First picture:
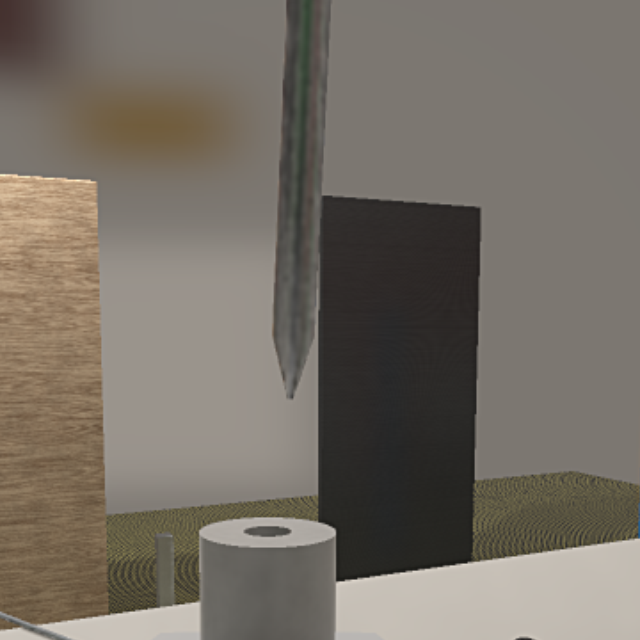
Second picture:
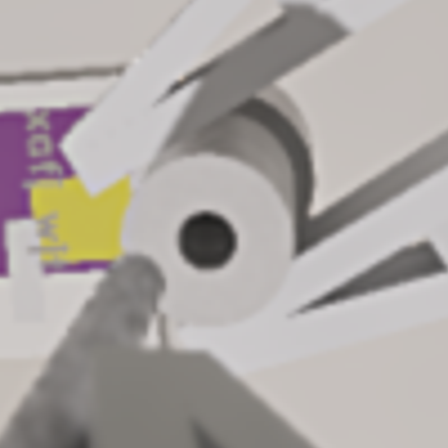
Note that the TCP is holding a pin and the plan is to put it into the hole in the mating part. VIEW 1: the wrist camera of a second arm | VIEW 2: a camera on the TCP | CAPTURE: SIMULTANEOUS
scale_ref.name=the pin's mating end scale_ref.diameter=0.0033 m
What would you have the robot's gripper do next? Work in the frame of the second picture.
Tilt the pin's rear end 3° toward the bottom of the picture, pivoting on its leading end. Move the pin 0.3 cm right. Then guide it straight in.
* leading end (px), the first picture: (290, 399)
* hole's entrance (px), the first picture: (267, 531)
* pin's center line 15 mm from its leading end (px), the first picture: (299, 204)
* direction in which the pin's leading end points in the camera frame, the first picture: [-0.04, 0.99, 0.12]
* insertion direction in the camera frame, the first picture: [0.00, 1.00, 0.08]
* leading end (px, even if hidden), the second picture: (140, 270)
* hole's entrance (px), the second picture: (207, 241)
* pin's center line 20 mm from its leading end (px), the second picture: (110, 329)
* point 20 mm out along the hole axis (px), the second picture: (189, 310)
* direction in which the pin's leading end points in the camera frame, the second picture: [0.14, 0.09, 0.99]
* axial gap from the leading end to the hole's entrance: 1.0 cm
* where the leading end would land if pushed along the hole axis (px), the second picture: (153, 239)
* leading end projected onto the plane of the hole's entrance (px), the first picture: (289, 523)
